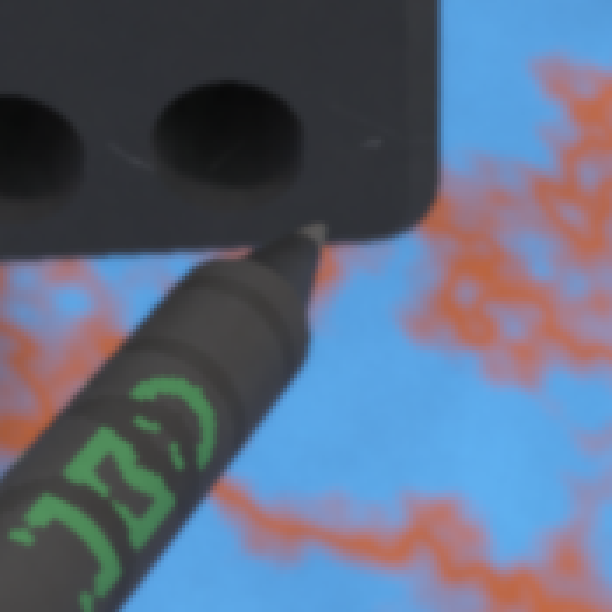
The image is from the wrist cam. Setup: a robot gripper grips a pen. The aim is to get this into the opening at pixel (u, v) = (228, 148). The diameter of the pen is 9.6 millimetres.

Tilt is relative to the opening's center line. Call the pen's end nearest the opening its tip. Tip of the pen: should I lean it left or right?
Left.
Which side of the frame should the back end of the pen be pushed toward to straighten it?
Right
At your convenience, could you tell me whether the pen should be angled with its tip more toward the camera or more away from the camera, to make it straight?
Toward
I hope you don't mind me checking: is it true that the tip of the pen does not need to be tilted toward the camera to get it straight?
No
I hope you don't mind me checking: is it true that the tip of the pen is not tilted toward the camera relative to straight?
Yes
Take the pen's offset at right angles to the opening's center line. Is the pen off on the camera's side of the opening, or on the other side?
the camera's side
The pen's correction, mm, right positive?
-6.3 mm
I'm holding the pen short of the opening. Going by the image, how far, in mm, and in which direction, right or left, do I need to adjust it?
6.3 mm, left
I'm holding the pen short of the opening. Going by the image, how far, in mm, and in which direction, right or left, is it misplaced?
6.3 mm, right
